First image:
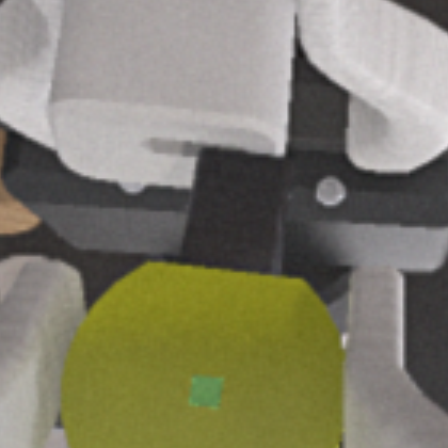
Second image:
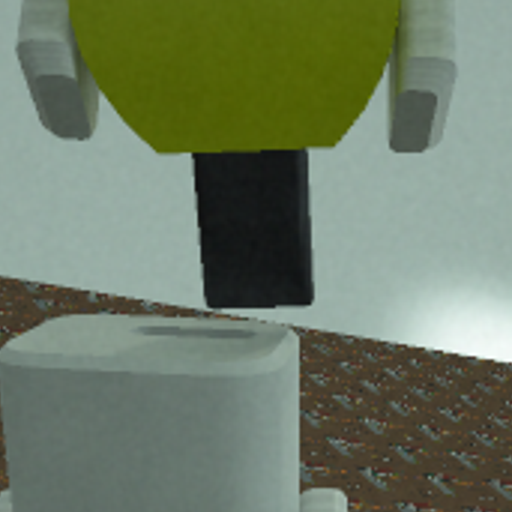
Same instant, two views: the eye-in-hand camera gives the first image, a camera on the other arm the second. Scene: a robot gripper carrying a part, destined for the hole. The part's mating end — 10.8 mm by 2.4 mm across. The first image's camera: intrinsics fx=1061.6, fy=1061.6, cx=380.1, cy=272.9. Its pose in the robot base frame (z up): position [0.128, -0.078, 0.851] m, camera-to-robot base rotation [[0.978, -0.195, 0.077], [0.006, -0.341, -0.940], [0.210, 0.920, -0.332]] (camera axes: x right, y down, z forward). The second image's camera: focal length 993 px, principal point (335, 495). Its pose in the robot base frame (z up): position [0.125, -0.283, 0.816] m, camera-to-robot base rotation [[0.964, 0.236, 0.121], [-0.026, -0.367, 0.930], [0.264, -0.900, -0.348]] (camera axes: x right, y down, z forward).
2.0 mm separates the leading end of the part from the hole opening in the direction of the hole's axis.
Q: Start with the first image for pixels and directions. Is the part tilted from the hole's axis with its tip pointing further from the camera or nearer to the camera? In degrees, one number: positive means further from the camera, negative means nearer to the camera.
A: -0.6

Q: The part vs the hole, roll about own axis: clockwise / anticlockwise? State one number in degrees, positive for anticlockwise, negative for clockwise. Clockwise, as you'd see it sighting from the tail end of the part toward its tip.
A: 3.7

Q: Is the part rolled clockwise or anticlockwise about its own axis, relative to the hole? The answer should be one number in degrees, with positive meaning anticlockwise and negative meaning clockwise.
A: 3.7

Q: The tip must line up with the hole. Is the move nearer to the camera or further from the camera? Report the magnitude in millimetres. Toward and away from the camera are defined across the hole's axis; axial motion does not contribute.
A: 4.1 mm further

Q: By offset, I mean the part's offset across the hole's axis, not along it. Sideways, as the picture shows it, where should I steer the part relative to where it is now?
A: Further left

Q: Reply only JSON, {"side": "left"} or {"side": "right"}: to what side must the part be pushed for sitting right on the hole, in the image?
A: {"side": "left"}

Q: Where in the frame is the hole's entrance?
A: (196, 149)

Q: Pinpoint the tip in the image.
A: (246, 155)

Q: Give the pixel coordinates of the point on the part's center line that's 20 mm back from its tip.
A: (220, 327)

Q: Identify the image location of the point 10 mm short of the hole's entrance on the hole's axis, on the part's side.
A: (187, 230)

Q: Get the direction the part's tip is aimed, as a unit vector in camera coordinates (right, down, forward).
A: [0.09, -0.94, 0.34]

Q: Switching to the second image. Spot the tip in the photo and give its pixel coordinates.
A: (259, 305)

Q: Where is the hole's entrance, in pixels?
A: (193, 332)

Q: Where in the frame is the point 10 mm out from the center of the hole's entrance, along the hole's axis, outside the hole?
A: (189, 225)

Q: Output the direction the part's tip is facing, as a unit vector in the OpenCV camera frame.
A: [0.04, 0.93, 0.37]

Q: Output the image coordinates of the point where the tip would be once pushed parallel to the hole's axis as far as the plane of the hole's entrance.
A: (259, 326)

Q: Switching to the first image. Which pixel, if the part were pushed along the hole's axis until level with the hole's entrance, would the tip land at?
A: (248, 139)
